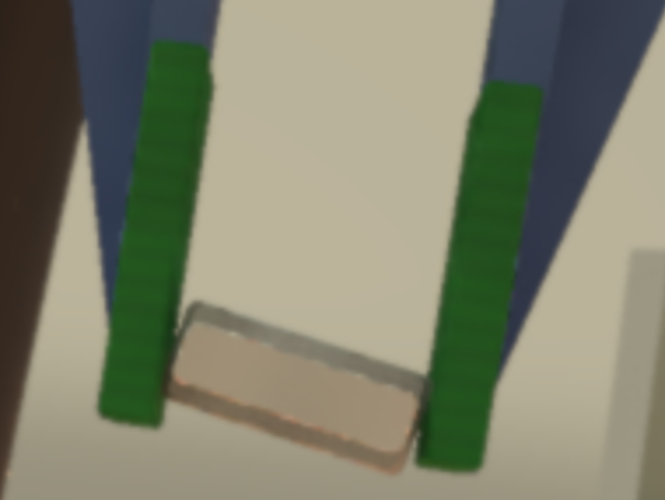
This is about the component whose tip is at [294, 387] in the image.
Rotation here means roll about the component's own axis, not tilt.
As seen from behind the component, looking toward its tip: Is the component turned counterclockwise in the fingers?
Yes
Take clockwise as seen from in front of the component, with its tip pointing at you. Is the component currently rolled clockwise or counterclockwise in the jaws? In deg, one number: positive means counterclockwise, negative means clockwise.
-10
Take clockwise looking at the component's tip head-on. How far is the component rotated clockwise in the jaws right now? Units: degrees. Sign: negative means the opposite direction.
10
